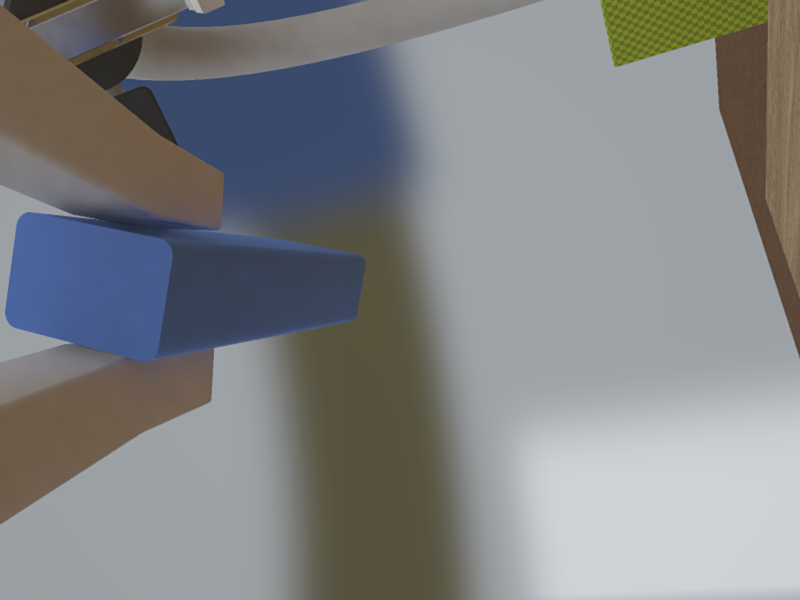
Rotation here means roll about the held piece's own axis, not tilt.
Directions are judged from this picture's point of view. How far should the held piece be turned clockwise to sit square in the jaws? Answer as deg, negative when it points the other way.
-8
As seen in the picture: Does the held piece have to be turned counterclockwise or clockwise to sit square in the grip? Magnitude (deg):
8° counterclockwise
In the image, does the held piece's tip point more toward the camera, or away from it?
away
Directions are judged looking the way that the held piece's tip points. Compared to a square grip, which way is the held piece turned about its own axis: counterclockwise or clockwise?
clockwise
